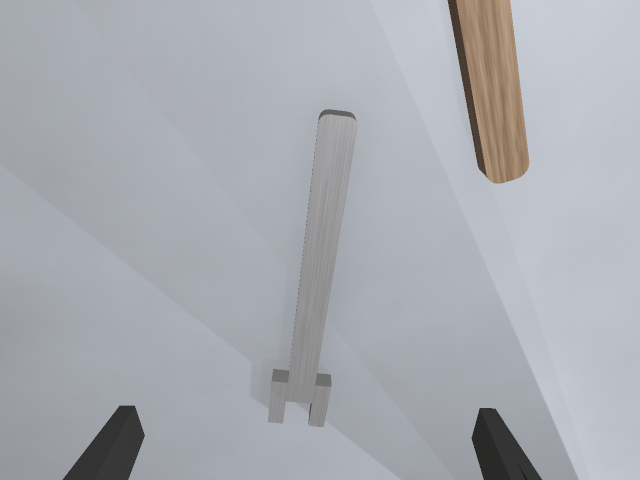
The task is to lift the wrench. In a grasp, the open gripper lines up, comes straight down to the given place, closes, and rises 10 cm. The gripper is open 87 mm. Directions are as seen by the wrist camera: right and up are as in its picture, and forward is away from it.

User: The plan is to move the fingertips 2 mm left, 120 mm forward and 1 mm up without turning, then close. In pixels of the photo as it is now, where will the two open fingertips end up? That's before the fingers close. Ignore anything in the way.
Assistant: (231, 323) and (390, 324)

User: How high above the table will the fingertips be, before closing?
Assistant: 8 mm

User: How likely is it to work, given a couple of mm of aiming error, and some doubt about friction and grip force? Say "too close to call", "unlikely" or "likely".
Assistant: too close to call
